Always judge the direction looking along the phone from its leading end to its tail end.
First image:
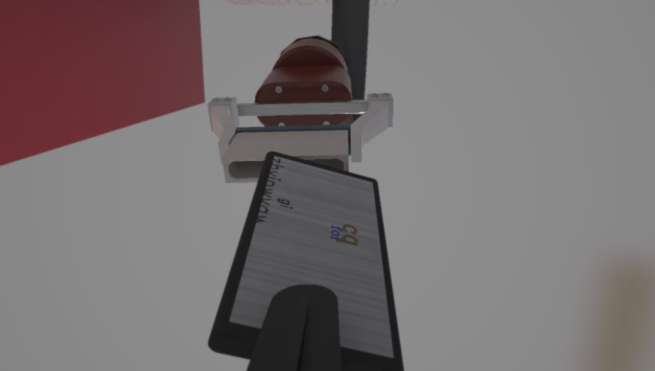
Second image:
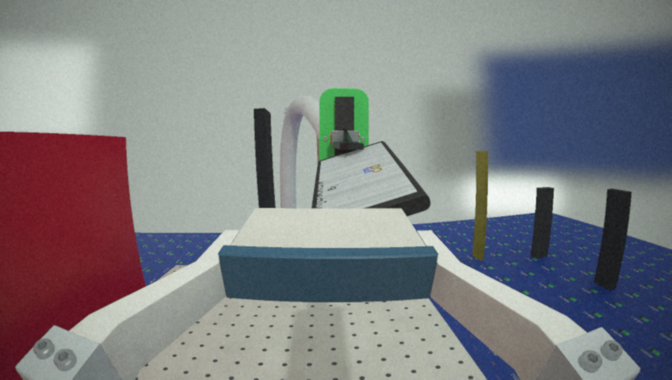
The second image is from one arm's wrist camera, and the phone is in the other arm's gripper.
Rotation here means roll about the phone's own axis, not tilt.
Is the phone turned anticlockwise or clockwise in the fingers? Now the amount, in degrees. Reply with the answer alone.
anticlockwise, 19°
